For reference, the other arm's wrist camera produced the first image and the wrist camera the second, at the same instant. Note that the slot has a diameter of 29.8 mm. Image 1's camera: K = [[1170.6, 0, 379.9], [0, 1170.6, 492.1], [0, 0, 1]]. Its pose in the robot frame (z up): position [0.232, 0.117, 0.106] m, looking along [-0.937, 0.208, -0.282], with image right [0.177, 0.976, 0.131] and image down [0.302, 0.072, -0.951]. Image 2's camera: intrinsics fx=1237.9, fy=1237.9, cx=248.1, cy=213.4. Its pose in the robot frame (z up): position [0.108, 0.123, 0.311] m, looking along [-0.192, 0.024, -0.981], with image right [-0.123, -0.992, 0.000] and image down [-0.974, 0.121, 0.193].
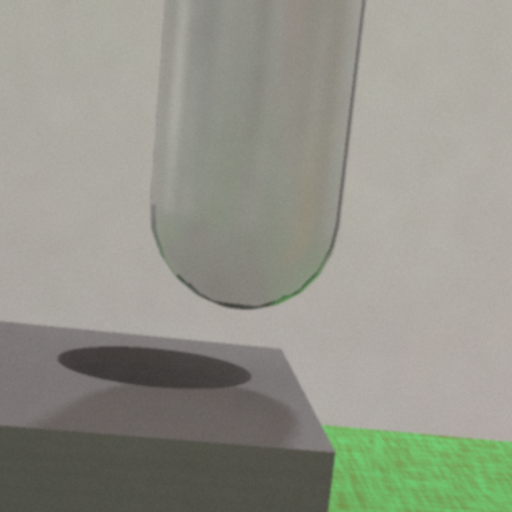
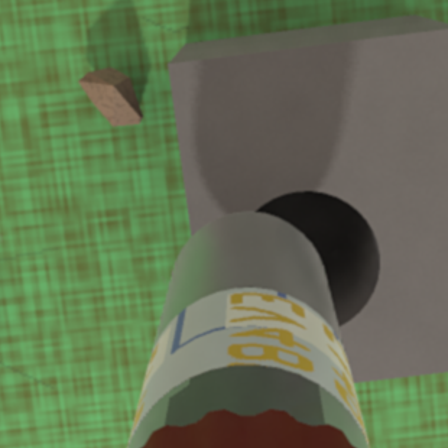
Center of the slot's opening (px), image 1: (156, 366)
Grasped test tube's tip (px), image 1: (237, 306)
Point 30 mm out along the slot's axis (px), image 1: (171, 167)
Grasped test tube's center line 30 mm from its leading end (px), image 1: (256, 101)
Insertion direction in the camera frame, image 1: [-0.13, 0.95, 0.28]
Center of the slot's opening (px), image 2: (306, 263)
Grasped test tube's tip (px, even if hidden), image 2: (248, 271)
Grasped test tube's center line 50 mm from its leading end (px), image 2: (248, 349)
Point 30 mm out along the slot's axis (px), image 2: (314, 303)
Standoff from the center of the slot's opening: 10.9 mm
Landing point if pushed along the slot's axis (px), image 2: (248, 258)
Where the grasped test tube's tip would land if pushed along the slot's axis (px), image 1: (230, 376)

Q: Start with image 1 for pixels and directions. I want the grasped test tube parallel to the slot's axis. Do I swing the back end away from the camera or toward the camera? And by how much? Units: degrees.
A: 0 degrees

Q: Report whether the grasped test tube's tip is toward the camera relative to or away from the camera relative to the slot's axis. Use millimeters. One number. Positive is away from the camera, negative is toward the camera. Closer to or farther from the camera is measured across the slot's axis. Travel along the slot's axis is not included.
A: -2.0

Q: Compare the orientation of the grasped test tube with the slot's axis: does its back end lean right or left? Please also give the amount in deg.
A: 0 degrees

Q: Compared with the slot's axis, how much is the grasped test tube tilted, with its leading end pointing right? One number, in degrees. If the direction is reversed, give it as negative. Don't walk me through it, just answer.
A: 0

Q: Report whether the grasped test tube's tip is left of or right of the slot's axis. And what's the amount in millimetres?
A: Right, 11.5 mm
